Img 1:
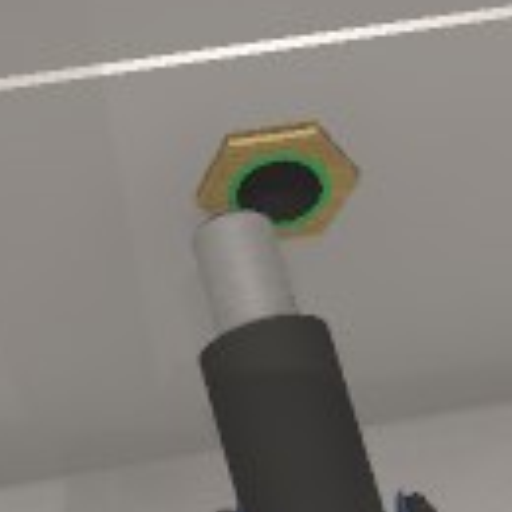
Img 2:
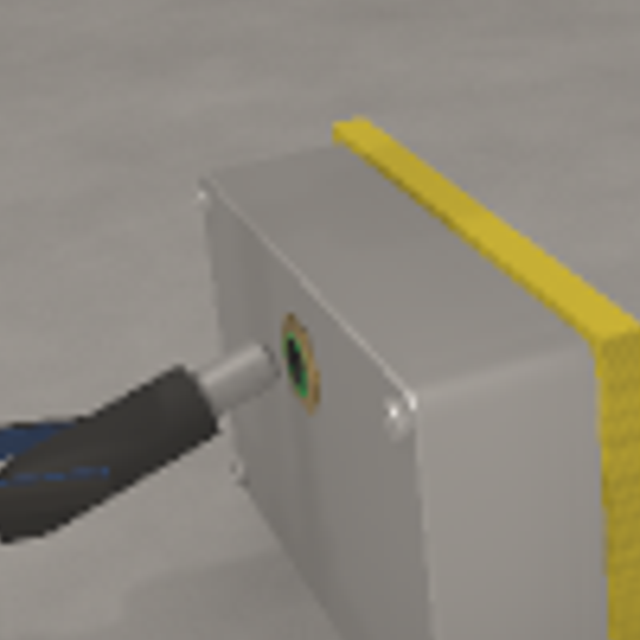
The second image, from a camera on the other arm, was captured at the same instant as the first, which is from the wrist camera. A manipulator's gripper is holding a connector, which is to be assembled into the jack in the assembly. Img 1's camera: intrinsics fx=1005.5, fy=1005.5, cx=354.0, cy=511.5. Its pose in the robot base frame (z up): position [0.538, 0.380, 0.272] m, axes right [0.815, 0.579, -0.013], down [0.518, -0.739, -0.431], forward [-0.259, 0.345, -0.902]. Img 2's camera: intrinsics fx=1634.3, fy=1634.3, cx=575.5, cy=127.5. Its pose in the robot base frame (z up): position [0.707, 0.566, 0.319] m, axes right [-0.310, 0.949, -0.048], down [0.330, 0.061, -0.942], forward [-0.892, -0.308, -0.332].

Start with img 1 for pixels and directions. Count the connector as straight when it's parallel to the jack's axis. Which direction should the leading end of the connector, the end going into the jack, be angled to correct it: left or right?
right
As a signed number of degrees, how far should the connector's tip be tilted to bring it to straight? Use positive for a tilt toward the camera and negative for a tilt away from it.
-14.2°
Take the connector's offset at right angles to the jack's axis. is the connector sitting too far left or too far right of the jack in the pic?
too far left
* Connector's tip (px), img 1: (229, 224)
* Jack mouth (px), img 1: (279, 193)
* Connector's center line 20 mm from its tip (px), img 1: (279, 399)
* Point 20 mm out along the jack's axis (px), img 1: (310, 346)
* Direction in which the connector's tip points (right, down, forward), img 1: [-0.28, -0.94, 0.19]
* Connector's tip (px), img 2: (270, 358)
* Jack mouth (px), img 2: (296, 364)
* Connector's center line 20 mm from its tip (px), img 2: (167, 417)
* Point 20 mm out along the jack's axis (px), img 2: (180, 395)
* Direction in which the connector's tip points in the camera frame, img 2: [0.79, -0.44, 0.42]
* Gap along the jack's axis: 2.7 mm
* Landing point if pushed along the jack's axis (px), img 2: (285, 354)
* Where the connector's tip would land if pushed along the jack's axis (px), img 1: (225, 204)
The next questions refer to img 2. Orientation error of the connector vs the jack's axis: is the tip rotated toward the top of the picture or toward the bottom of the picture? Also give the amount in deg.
15.1° up
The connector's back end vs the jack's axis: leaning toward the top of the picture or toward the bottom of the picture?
Down
